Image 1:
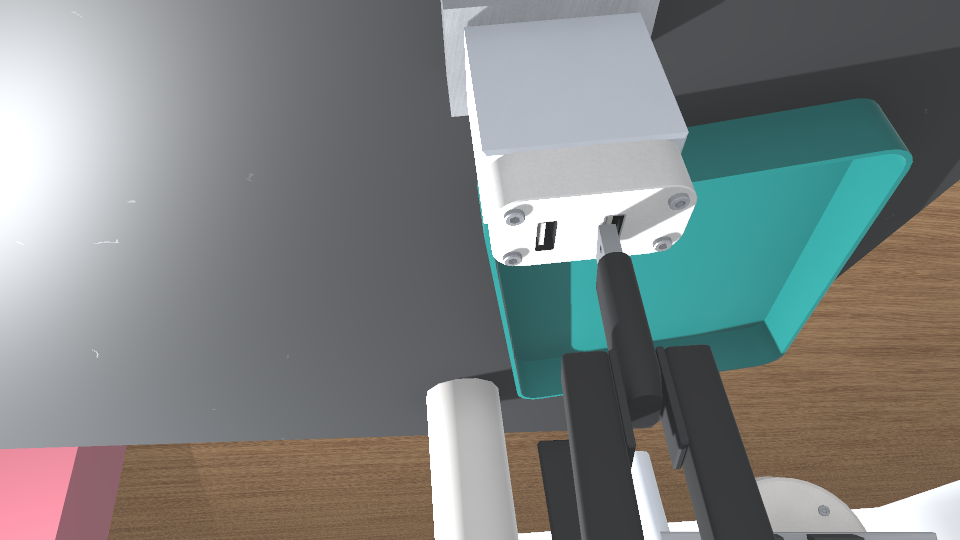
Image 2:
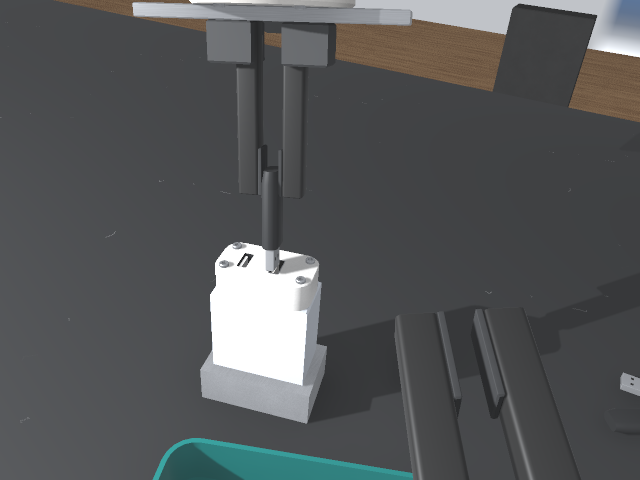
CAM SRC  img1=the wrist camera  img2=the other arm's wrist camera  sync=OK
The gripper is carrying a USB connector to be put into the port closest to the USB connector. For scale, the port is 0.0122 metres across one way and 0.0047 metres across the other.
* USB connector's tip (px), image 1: (605, 240)
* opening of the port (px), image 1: (611, 230)
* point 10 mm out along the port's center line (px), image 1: (620, 261)
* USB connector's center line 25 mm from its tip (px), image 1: (622, 313)
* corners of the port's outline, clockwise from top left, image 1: (606, 216), (624, 214), (616, 242), (599, 244)
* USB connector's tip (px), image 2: (272, 266)
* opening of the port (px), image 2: (276, 266)
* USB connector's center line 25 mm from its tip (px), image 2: (272, 221)
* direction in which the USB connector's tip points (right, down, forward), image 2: [-0.03, 0.93, 0.36]
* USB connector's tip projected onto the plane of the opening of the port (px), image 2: (272, 268)
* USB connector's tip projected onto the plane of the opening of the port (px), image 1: (604, 236)

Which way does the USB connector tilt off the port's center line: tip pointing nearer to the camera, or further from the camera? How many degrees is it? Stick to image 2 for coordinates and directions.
11.8 deg nearer

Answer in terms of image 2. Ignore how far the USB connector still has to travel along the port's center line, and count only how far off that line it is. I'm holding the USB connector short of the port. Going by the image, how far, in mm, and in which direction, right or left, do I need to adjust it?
2 mm, right

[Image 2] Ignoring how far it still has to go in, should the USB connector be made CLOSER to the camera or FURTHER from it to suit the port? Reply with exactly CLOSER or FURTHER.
FURTHER

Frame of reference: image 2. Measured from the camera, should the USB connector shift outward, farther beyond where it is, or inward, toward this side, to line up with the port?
Outward

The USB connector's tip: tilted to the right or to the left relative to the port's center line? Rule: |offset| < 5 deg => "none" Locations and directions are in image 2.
none
